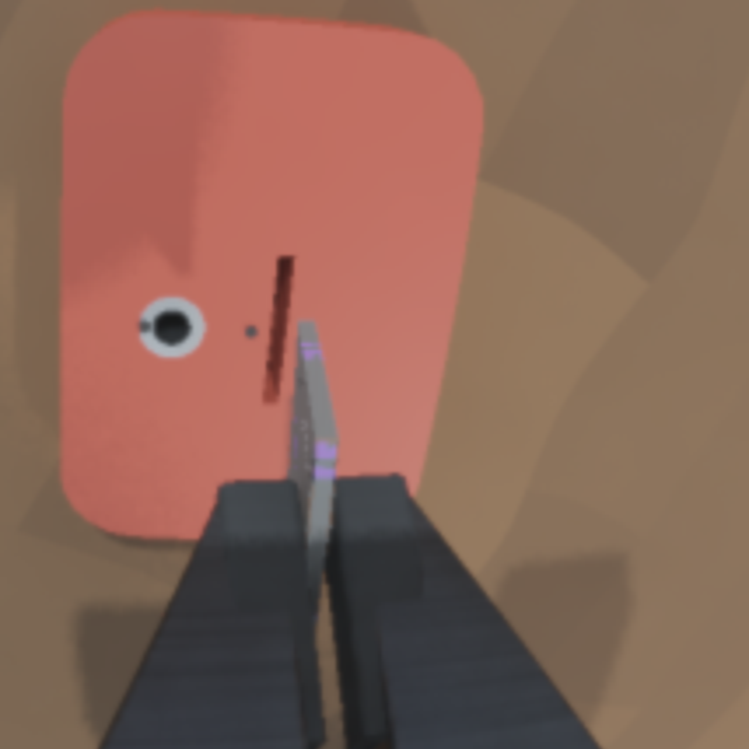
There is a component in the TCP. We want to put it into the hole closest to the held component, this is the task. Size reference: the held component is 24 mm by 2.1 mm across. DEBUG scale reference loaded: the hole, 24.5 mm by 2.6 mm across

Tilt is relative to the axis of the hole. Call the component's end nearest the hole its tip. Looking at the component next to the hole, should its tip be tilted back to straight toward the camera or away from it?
Its tip should be tilted back toward the camera.

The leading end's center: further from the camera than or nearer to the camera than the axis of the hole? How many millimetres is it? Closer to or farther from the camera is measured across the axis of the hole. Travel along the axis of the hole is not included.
0 mm

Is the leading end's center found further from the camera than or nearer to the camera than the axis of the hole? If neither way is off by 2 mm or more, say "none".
none

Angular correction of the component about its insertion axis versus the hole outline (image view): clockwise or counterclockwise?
clockwise

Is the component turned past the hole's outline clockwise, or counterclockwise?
counterclockwise

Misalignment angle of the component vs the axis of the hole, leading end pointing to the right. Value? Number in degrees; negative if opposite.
4
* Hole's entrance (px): (278, 332)
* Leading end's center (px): (300, 410)
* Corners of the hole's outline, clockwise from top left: (277, 254), (295, 255), (278, 405), (261, 404)
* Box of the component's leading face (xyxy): [285, 319, 314, 493]
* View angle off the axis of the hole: 25°
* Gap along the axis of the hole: 24 mm
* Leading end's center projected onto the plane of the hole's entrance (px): (278, 332)
